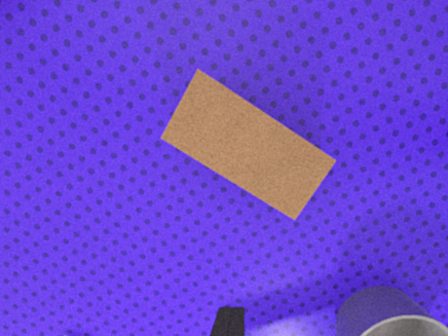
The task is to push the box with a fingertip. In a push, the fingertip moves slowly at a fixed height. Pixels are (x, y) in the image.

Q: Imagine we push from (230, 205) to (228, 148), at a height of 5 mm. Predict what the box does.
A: It slides, and turns clockwise by about 20° (seen from above).
